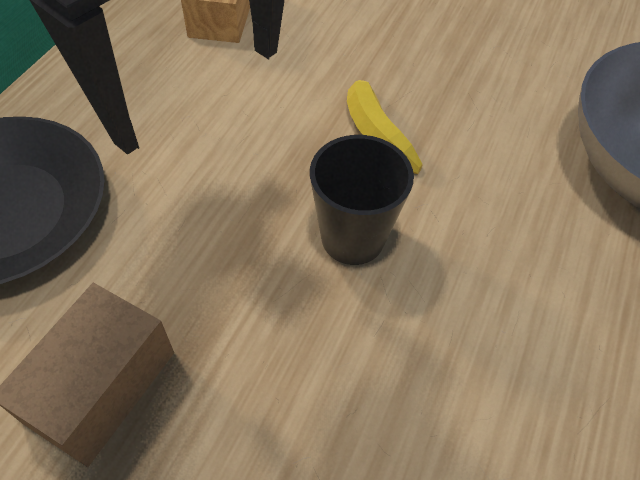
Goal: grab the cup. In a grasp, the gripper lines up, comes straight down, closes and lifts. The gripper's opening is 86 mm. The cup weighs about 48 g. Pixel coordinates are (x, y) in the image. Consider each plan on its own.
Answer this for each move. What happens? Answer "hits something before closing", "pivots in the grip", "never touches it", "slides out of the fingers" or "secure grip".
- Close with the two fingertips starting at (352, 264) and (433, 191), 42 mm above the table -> slides out of the fingers
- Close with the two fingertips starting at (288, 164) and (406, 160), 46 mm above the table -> slides out of the fingers
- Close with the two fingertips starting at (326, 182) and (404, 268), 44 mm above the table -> hits something before closing
